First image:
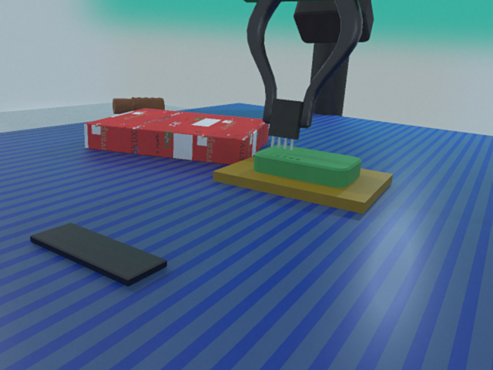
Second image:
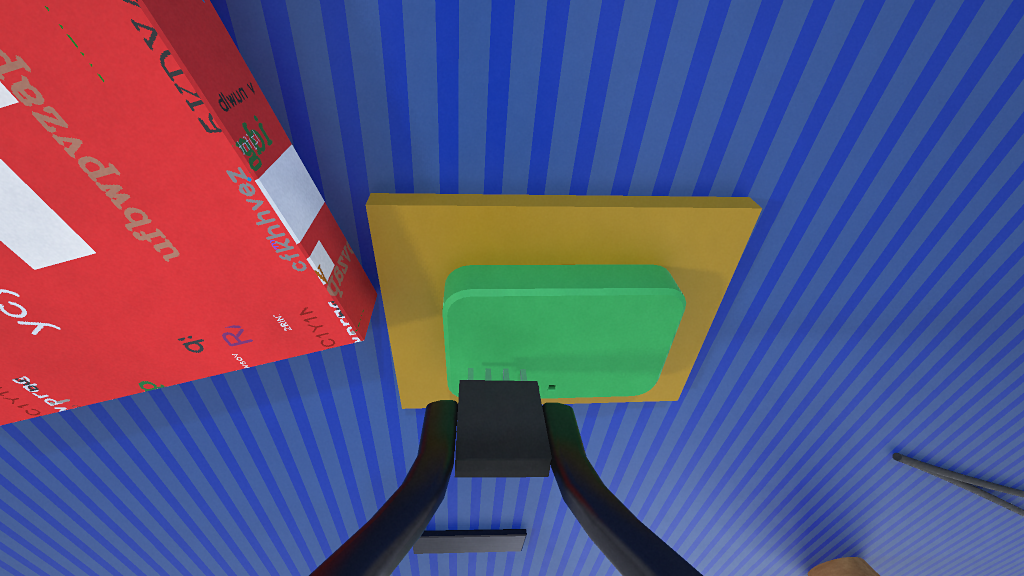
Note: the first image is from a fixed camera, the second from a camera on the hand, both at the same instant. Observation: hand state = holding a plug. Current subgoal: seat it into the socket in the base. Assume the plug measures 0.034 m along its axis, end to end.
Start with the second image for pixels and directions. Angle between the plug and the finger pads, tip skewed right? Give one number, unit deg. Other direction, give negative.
-1
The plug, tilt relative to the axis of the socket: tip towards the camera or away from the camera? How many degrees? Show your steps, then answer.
If it were straight, the plug would be seen about 48° from end-on
It's seen about 39° from end-on
Its back end leans 48 - 39 = 9° towards the camera, so its tip points away from the camera
Final answer: away, 9°
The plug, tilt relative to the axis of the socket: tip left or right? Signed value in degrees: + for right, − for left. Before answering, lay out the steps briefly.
Tip at [496, 370]
30 mm back along its center line: [502, 454]
If it were straight, that would be at [502, 466]
The difference has a component of 1.8 px right
At about 4.28 px/mm, that's 1.8 / 4.28 = 0.4 mm
Its back end leans asin(0.4 / 30) = 1° that way, so its tip points left
Final answer: -1
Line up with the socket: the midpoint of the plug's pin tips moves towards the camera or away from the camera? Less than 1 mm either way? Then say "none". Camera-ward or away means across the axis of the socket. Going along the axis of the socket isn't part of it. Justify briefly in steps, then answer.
The second image: tip at [496, 370], socket at [528, 388]
The first image: tip at [281, 148], socket at [287, 157]
Let g be the gap along the axis, d the offset away from the second image's camera, and s the offset to the right in the second image
s ≈ -9.1 mm
In the second image it looks -6.2 mm out along the axis: 0.78 g + 0.63 d + 0.03 s = -6.2
In the first image it looks 6.1 mm out along the axis: 0.98 g - 0.21 d - 0.06 s = 6.1
Solving: g = 2.9 mm, d = -13.0 mm
Final answer: away
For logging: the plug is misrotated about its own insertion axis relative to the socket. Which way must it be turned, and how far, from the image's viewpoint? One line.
counterclockwise 3 degrees
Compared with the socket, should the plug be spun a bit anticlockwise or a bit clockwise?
anticlockwise
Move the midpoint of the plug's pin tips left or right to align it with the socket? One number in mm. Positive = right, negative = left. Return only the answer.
9.1
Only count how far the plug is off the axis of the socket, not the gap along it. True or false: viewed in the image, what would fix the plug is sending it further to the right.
True
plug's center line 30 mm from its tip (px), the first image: [287, 106]
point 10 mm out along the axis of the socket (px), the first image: [289, 143]
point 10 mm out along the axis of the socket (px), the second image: [531, 415]
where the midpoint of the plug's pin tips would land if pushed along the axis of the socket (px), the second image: [496, 363]
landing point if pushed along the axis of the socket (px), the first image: [281, 152]
